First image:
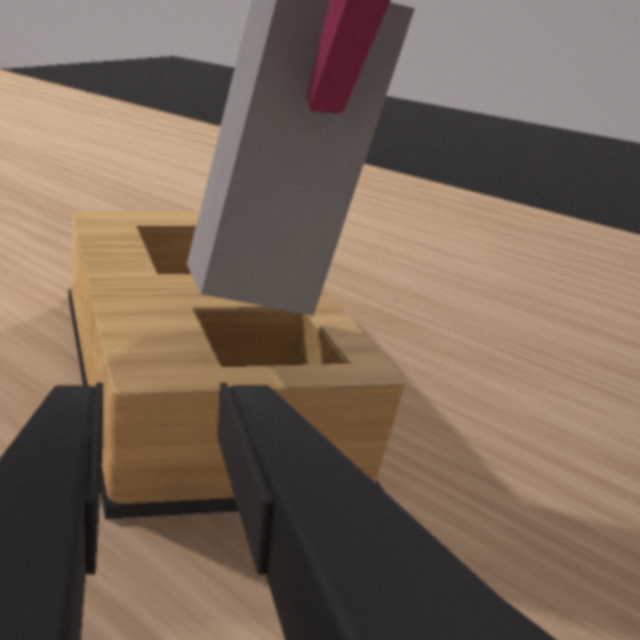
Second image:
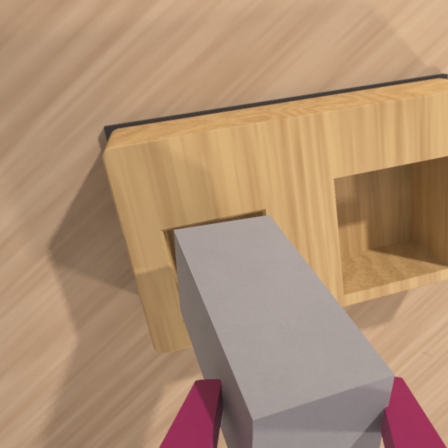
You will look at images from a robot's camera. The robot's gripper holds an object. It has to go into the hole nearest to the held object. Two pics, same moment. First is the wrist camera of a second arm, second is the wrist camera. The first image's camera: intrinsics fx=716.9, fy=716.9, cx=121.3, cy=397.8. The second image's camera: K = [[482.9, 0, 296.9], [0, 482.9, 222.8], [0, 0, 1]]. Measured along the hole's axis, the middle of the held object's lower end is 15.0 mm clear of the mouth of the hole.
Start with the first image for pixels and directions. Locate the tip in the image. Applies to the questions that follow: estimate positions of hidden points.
(246, 288)
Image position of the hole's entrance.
(266, 333)
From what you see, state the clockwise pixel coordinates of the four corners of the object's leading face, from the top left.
(186, 264), (285, 283), (313, 315), (200, 294)
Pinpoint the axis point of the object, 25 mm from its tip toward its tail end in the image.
(271, 201)
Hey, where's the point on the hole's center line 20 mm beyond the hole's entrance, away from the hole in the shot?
(277, 271)
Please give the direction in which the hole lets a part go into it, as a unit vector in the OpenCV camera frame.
[-0.04, 0.84, 0.54]
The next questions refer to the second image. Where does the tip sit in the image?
(224, 263)
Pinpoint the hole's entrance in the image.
(222, 266)
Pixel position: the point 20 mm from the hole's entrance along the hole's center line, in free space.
(231, 291)
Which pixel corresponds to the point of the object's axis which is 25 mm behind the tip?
(248, 307)
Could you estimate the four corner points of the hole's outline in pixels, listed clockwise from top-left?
(163, 232), (263, 211), (275, 296), (183, 319)
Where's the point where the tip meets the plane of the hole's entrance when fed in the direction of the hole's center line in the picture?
(218, 246)
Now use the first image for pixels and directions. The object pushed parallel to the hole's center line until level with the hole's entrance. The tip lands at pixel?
(239, 334)
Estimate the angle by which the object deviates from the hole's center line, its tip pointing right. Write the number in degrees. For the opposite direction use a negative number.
-7
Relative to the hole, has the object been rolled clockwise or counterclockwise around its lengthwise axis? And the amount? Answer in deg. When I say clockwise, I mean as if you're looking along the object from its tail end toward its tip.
clockwise, 7°
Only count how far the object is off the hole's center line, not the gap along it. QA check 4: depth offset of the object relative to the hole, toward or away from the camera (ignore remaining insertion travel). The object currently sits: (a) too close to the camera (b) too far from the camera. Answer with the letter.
a
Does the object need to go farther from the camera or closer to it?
Farther from the camera, by 3.1 mm.
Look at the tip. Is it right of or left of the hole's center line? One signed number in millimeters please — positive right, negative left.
-7.7
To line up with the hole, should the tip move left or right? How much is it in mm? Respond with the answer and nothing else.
right, 7.7 mm
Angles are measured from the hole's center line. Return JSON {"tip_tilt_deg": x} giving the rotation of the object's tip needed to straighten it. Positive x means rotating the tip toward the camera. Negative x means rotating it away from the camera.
{"tip_tilt_deg": -10}
